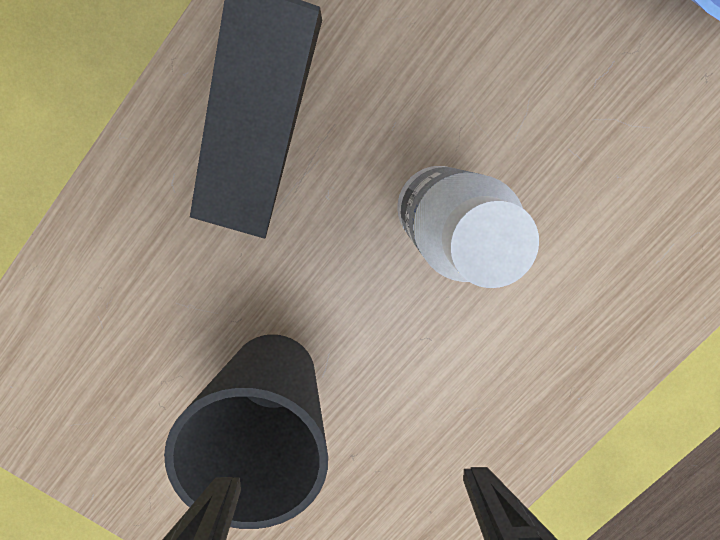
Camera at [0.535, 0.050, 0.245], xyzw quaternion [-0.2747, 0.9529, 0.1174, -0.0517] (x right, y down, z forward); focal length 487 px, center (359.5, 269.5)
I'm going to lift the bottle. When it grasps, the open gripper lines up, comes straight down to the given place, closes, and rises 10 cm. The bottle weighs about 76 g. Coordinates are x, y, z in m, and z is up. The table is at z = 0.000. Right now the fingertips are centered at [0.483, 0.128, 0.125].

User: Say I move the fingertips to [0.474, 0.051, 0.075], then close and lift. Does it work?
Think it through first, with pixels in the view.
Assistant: Open fingertips: [396, 240] and [574, 235]
Their height above the table: 0.075 m
Way in: clear.
The fingers overlap it by 0.021 m from their tips.
Width at the pads: 0.031 m
Once gripped, the pads press on it about 25° from head-on.
Weight: about 76 g
Center of mass: [456, 219], 0.002 m horizontally from the middle of where it's gripped
The pads can hold that.
Answer: Yes.
